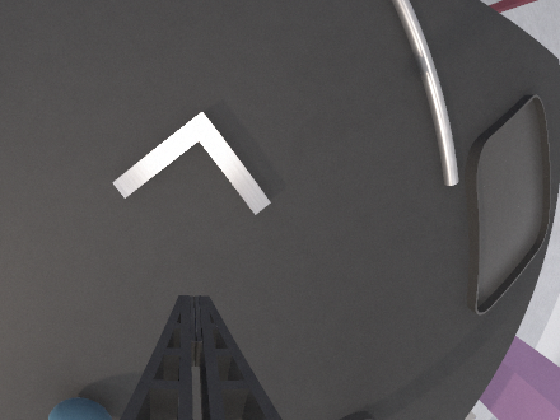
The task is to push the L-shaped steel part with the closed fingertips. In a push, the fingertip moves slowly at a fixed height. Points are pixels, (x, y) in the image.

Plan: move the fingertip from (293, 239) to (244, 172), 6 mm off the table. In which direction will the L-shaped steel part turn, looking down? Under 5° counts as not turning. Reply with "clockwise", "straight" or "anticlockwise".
anticlockwise
